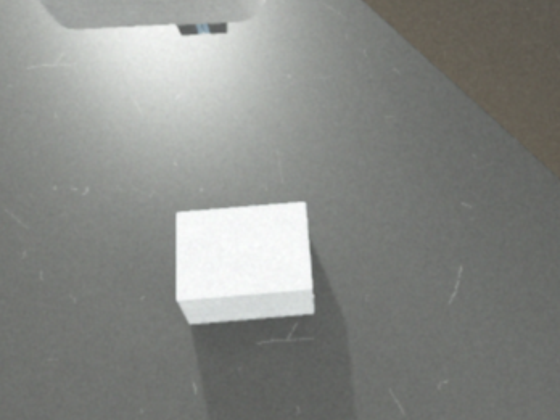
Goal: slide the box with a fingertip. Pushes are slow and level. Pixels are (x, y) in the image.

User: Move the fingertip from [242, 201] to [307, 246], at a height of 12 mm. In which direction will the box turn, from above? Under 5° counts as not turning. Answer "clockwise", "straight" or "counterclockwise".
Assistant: clockwise
